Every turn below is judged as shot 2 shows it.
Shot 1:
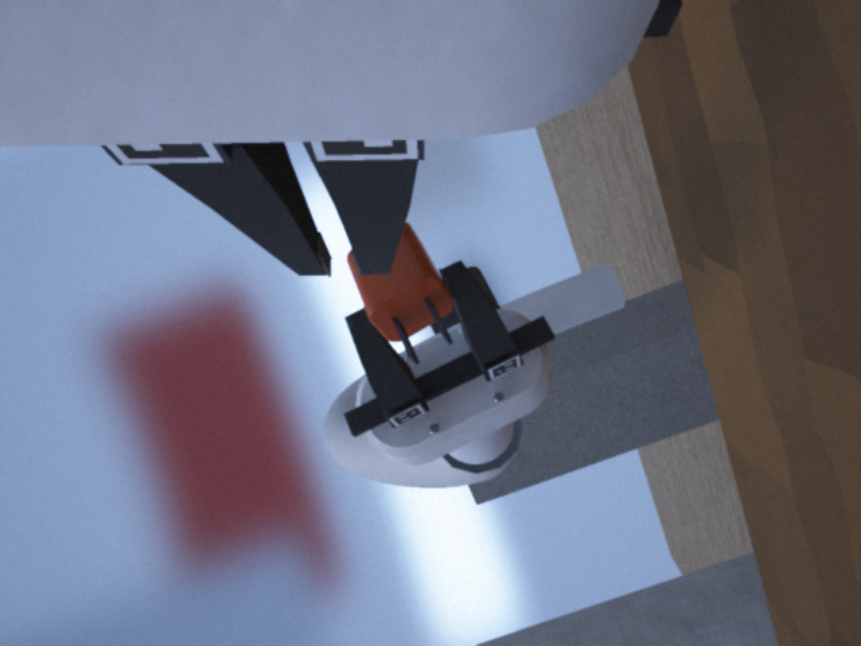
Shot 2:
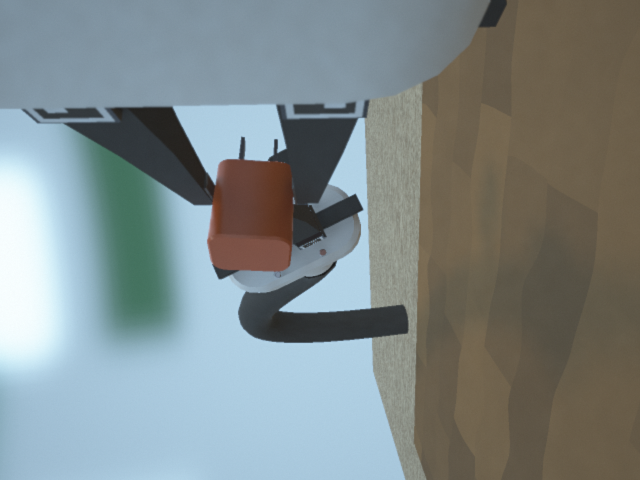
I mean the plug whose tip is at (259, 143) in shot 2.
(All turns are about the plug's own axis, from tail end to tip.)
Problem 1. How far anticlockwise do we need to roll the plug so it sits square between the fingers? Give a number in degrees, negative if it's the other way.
7.0

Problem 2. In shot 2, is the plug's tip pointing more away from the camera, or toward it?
away
